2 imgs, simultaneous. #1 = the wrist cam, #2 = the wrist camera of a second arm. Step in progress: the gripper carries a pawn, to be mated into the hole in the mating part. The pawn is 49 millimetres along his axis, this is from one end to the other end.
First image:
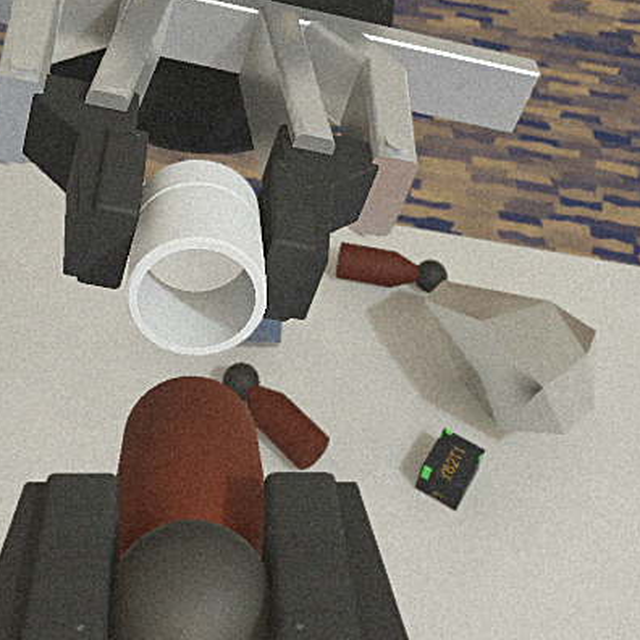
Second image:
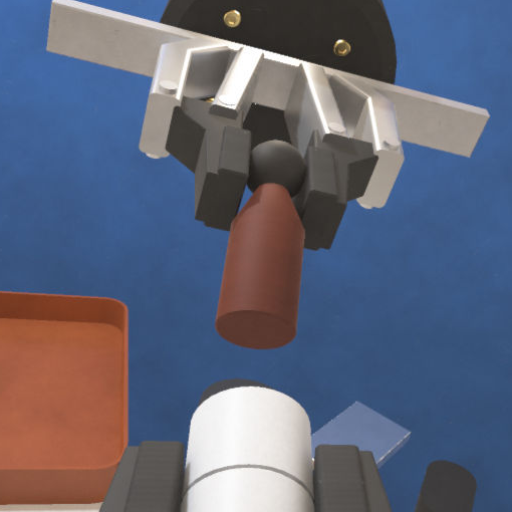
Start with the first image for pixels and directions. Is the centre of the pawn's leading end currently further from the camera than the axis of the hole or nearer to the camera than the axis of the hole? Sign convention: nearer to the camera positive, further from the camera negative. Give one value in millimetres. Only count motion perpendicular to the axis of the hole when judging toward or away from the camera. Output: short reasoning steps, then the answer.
The first image: leading end at (190,441), hole at (196,299)
The second image: leading end at (255,332), hole at (250,427)
Let g be the gap along the axis, d the offset away from the first image's camera, and s the offset to the right in the first image
s ≈ -0.8 mm
In the first image it looks 17.2 mm out along the axis: 0.57 g + 0.82 d = 17.2
In the second image it looks 18.4 mm out along the axis: 0.76 g - 0.63 d + 0.15 s = 18.4
Solving: g = 26.5 mm, d = 2.6 mm
=> -2.6
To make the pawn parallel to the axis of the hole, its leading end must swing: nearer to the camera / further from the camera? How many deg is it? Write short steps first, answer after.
If it were straight, the pawn would be seen about 41° from end-on
It's seen about 20° from end-on
Its back end leans 41 - 20 = 21° nearer to the camera, so its leading end points further from the camera
=> 21° nearer
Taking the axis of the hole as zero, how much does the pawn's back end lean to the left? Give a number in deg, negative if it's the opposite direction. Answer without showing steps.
0
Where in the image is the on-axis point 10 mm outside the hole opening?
(196,342)
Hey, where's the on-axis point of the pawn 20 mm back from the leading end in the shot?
(190,507)
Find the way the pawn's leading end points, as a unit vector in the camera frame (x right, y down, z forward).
[-0.04, -0.03, 1.00]
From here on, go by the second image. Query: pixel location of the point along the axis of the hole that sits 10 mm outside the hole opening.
(252,383)
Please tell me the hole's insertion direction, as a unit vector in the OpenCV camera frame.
[0.02, 0.52, -0.85]
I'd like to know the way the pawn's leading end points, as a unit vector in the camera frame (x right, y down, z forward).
[-0.08, 0.79, -0.61]
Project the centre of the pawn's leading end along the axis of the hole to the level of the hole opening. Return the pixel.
(251,438)
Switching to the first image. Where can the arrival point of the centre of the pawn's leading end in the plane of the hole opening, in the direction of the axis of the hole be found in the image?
(190,313)
